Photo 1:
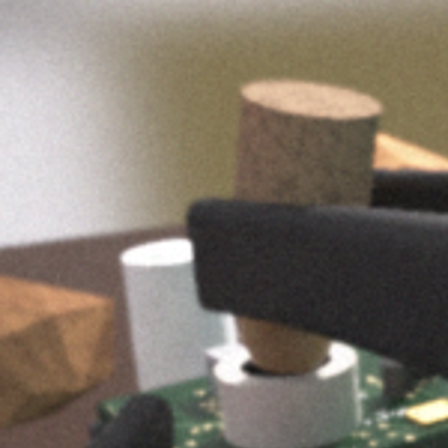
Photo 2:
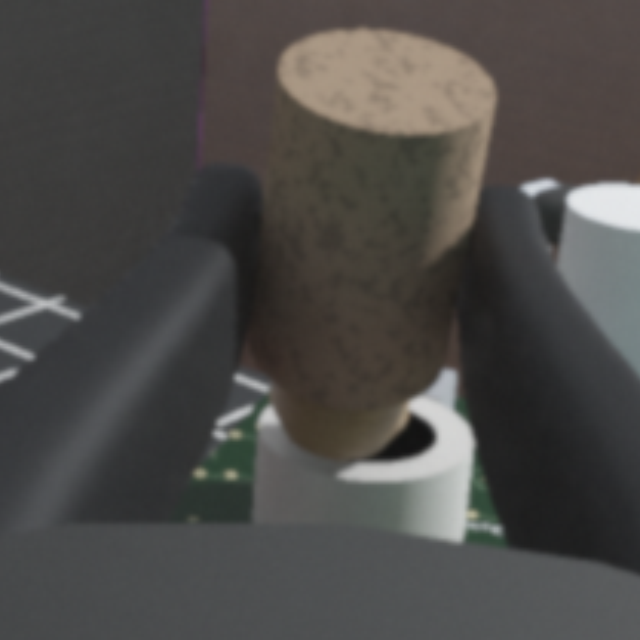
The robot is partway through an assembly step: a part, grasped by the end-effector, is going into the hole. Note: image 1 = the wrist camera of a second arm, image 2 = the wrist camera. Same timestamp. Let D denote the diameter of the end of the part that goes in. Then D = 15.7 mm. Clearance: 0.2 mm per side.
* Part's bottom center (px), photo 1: [285, 358]
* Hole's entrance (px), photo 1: [285, 362]
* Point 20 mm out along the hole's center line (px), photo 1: [272, 251]
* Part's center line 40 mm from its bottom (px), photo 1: [309, 126]
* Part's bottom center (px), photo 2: [336, 424]
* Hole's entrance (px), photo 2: [366, 430]
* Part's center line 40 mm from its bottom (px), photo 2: [382, 116]
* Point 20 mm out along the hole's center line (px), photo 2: [379, 269]
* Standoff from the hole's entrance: 2.4 mm
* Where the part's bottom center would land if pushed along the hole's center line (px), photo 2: [334, 443]
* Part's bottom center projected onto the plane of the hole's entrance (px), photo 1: [286, 371]

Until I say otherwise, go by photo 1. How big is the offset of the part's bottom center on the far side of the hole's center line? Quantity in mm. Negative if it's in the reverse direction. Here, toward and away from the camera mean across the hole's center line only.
-5.3

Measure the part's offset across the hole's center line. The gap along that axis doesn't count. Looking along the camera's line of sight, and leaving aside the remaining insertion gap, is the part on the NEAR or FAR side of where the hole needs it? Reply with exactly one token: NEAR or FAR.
NEAR

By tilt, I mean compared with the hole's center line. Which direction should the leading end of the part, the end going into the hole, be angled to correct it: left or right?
right

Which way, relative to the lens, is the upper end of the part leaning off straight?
Toward the lens

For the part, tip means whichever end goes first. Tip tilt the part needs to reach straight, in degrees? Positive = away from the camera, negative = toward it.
-8°
